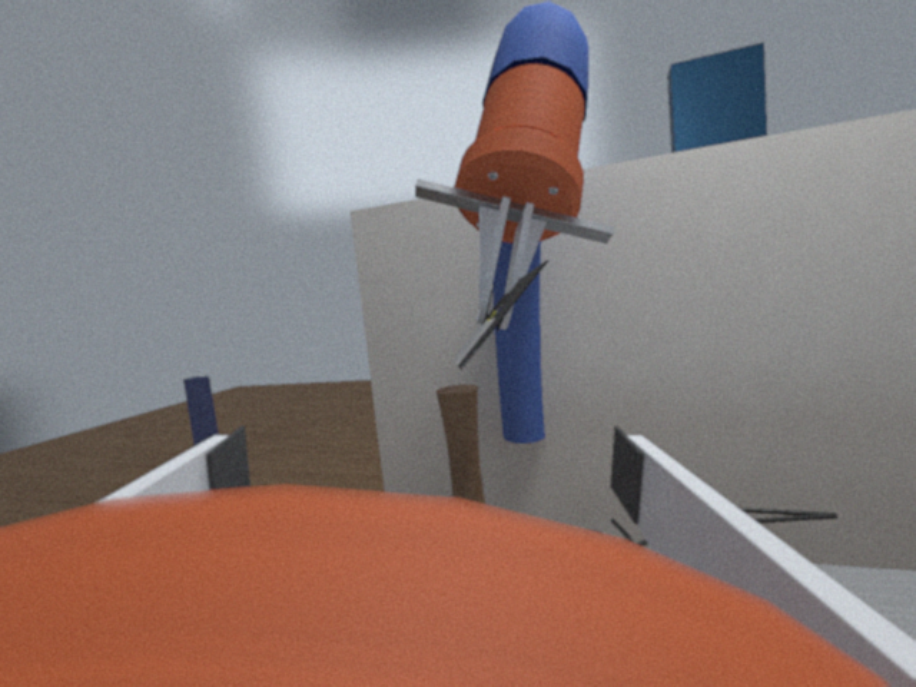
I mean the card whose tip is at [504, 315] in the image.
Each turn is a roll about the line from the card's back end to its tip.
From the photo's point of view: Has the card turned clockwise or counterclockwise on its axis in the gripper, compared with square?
clockwise
